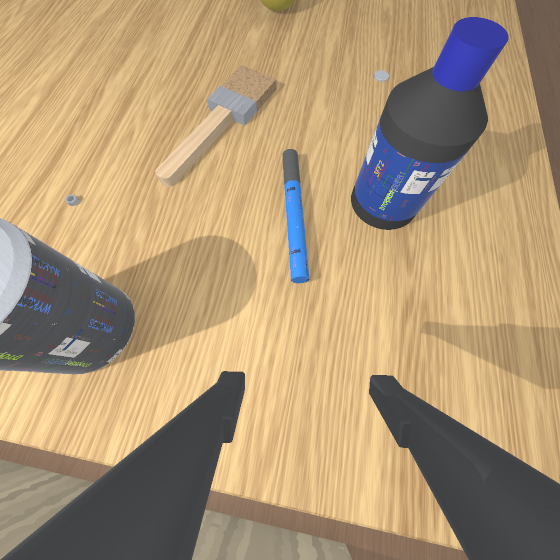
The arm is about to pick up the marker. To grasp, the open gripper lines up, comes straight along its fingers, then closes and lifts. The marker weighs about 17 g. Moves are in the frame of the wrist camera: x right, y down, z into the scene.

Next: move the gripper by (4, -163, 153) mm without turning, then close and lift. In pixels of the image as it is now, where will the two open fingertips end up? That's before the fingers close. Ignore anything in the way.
(271, 139) and (318, 141)

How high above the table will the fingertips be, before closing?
40 mm

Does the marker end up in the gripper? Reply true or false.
false
